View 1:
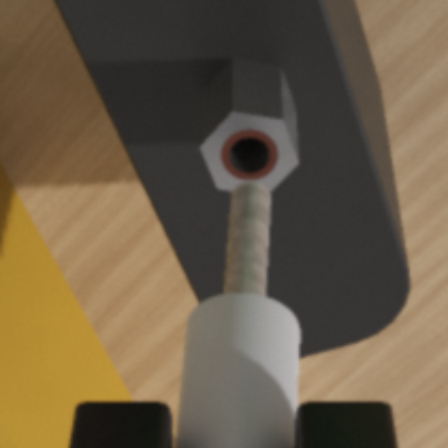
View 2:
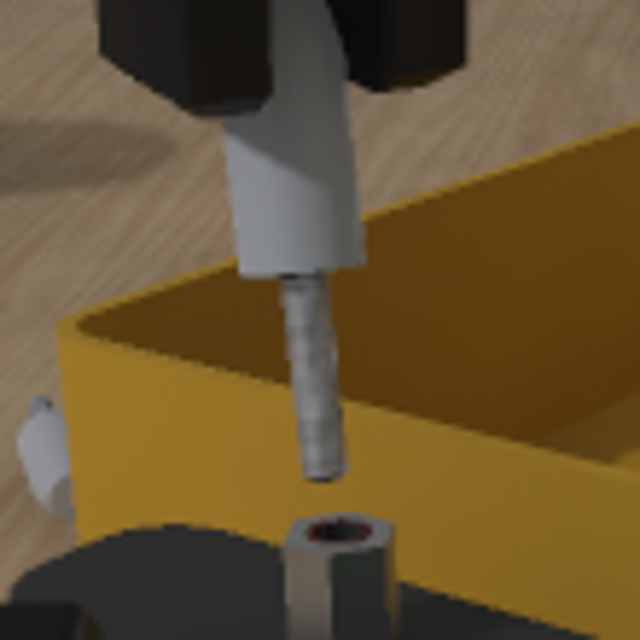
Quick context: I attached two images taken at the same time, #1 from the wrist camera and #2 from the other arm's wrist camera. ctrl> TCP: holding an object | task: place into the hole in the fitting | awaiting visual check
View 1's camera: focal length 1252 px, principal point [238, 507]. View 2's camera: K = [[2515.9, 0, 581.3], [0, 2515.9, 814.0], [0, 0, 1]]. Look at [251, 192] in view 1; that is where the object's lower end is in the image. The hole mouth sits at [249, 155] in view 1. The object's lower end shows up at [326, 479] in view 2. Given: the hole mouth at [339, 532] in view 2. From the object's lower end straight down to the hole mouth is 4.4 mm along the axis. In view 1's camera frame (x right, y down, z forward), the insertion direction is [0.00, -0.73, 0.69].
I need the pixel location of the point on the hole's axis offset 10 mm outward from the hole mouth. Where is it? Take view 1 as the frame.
[250, 210]

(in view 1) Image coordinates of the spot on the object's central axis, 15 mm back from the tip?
[244, 306]

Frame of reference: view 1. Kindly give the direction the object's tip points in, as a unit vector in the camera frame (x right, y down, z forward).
[0.05, -0.85, 0.52]

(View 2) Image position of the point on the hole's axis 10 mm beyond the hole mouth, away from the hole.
[333, 422]

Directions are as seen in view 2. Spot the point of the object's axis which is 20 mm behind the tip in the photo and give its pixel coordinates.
[300, 243]

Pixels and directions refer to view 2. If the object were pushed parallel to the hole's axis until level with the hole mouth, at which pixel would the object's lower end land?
[328, 527]

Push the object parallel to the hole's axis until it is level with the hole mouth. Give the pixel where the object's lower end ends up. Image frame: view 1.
[250, 168]

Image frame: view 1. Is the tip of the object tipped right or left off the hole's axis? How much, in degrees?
3 deg right

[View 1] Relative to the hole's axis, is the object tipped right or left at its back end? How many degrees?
3 deg left

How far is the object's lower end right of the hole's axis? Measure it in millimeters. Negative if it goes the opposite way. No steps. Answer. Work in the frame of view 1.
+0.1

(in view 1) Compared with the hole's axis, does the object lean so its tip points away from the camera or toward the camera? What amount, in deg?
12 deg toward

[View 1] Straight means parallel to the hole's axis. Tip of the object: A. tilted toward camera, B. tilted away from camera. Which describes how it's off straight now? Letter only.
A

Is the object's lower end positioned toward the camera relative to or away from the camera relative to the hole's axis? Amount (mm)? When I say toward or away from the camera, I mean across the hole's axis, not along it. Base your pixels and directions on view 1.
1.6 mm away

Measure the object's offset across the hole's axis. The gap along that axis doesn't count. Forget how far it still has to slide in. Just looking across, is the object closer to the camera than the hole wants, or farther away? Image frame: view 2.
farther away

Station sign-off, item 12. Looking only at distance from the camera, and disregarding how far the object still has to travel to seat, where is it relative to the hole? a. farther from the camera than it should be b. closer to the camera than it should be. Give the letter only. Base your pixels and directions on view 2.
a
